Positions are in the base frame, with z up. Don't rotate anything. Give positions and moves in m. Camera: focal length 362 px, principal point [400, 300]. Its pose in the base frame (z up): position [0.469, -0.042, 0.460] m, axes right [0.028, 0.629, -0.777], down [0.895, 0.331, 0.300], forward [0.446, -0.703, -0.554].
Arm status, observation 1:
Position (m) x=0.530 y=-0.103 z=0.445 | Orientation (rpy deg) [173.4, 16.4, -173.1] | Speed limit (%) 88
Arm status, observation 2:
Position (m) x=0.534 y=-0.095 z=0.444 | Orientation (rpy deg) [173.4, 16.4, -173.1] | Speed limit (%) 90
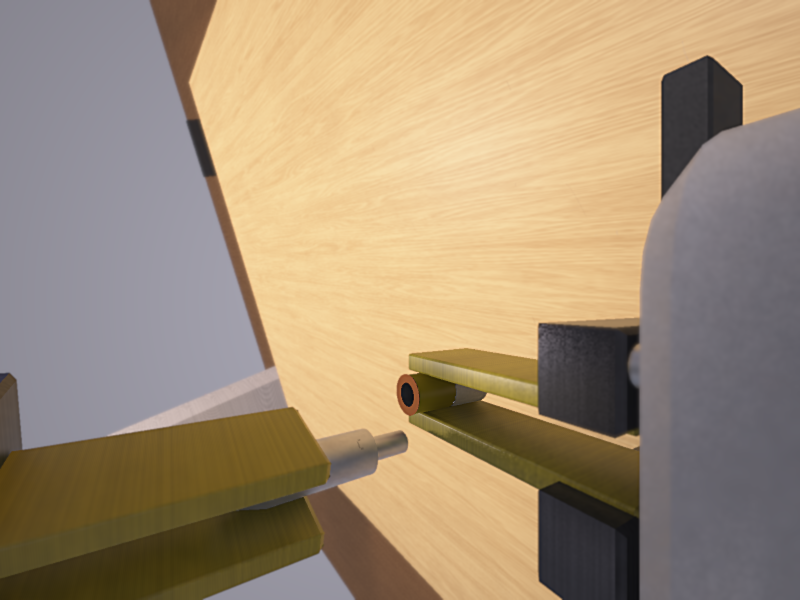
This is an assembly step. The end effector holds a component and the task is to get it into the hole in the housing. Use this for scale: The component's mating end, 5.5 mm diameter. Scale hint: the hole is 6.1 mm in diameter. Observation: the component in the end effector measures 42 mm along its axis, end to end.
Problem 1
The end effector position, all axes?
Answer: x=0.534 y=-0.095 z=0.444
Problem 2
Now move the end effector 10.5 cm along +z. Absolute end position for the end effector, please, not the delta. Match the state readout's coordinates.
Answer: x=0.534 y=-0.095 z=0.549
